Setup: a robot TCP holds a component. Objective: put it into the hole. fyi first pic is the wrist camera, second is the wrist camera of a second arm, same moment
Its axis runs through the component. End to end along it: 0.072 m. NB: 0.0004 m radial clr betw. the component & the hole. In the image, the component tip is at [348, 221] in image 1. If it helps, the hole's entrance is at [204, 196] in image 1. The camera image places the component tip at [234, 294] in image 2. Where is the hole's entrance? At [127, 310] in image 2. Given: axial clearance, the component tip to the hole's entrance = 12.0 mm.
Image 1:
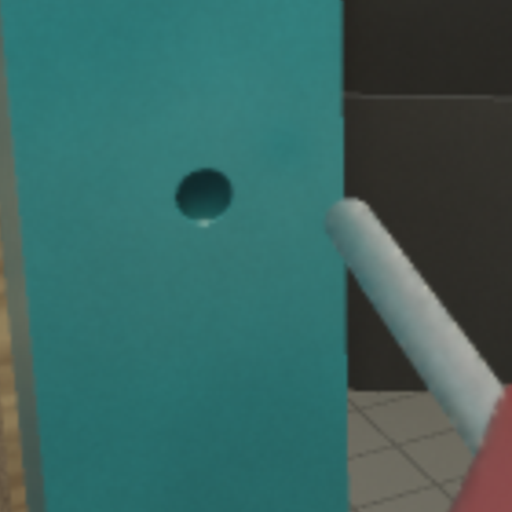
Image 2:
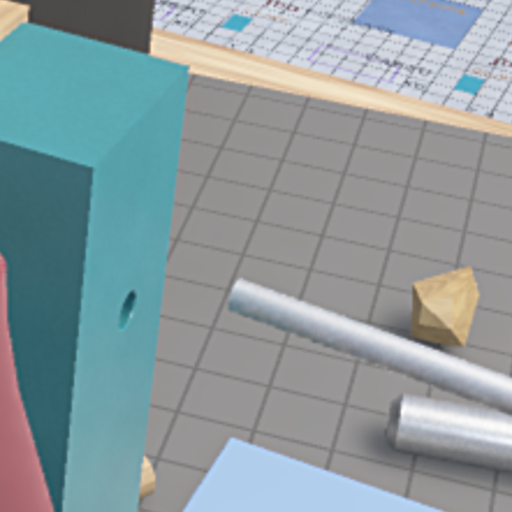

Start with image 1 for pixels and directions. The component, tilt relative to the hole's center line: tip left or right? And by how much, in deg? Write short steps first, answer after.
Tip at [348, 221]
30 mm back along its center line: [442, 356]
If it were straight, that would be at [455, 342]
The difference has a component of 12.7 px left
At about 11.3 px/mm, that's 12.7 / 11.3 = 1.1 mm
Its back end leans asin(1.1 / 30) = 2° that way, so its tip points right
Answer: right, 2 degrees

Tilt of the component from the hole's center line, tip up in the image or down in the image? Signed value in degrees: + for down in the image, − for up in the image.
-2
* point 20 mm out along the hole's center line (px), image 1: [252, 267]
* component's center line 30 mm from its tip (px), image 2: [432, 367]
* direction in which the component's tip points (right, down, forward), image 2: [-0.88, -0.31, 0.37]
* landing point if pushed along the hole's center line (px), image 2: [158, 271]
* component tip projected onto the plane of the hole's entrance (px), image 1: [314, 183]
